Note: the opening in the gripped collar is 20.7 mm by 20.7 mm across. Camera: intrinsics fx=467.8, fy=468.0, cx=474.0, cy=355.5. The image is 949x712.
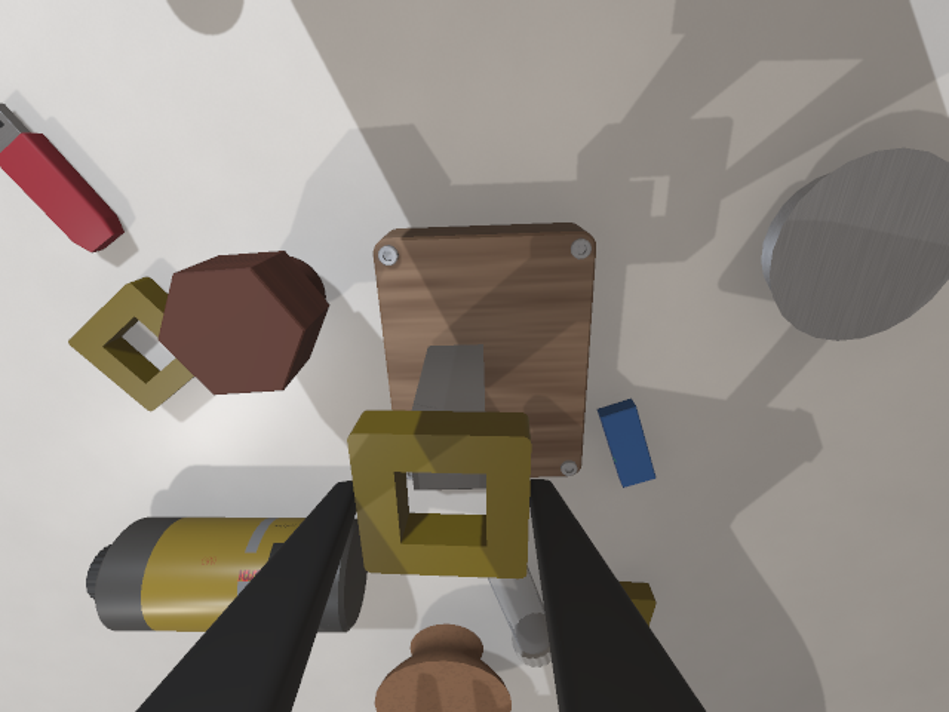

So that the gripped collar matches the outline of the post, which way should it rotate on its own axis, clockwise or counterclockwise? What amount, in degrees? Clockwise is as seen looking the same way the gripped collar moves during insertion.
counterclockwise, 1 degree
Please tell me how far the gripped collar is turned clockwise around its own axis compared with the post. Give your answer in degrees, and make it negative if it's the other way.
1
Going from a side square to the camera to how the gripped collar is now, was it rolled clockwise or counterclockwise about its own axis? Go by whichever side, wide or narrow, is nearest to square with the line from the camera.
counterclockwise
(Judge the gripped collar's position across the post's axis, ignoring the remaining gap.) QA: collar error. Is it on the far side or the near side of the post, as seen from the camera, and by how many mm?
Far side, 3 mm
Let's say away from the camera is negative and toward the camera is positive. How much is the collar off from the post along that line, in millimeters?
-3 mm
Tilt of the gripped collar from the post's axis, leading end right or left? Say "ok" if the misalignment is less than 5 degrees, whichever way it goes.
ok
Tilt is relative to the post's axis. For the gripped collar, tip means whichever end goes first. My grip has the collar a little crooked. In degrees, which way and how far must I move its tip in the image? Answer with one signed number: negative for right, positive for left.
3°
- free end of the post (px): x=448, y=463
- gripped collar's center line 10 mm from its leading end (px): x=442, y=507
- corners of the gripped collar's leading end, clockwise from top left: x=360, y=409, x=529, y=411, x=525, y=545, x=376, y=540
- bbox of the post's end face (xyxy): [414, 436, 479, 489]
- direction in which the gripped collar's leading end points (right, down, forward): [0.06, -0.37, 0.93]
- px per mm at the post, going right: 3.9
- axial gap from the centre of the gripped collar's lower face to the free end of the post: 3 mm
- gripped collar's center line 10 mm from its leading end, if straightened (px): x=444, y=508
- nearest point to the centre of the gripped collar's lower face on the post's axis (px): x=447, y=472
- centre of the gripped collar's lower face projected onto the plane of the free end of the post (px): x=448, y=472
